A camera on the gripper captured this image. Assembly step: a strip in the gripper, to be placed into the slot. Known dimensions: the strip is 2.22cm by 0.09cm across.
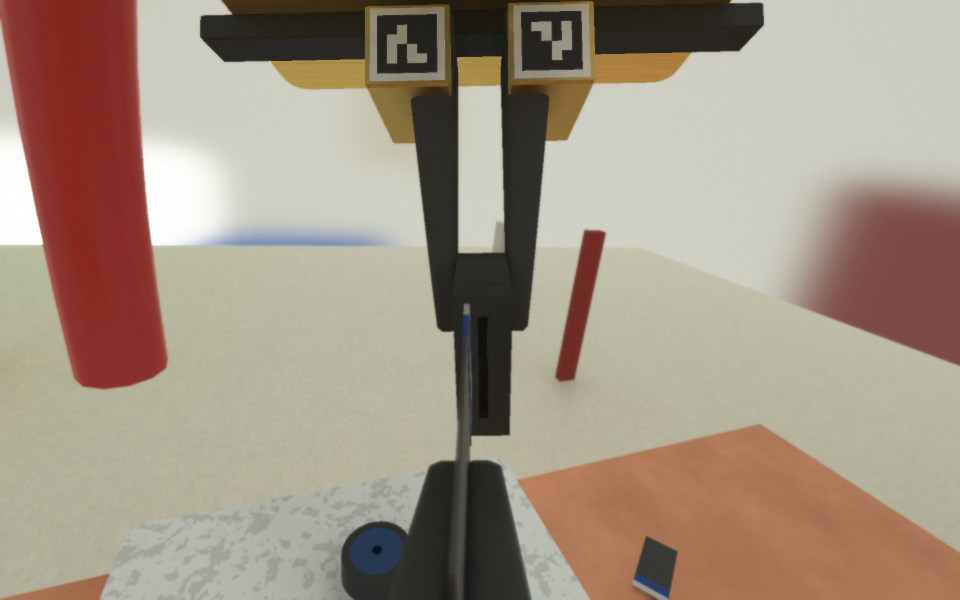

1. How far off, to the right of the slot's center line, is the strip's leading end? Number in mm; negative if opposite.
-2.8
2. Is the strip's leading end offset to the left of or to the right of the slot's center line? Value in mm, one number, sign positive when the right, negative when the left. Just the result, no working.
-2.8
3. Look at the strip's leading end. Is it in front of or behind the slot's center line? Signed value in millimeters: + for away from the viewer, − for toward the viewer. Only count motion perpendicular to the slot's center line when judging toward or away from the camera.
-4.6
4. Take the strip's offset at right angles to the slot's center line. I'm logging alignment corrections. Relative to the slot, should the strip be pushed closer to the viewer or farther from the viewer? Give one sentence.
It should be pushed farther from the viewer.
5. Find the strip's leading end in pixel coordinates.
(468, 359)
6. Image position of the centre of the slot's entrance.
(483, 371)
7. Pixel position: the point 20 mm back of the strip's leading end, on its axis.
(465, 437)
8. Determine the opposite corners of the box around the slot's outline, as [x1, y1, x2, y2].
[477, 317, 488, 418]
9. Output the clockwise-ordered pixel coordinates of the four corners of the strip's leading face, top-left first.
(464, 304), (469, 304), (472, 407), (467, 407)
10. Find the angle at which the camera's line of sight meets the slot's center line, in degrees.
34
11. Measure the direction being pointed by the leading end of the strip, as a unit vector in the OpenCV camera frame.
[0.01, -0.43, 0.90]
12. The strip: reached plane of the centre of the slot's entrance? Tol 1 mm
No
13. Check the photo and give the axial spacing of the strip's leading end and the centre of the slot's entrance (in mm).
2.9
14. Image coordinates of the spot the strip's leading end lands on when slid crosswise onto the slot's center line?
(483, 380)
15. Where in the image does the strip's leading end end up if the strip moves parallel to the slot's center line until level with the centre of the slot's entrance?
(468, 350)
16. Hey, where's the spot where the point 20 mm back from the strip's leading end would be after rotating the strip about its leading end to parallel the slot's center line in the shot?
(465, 437)
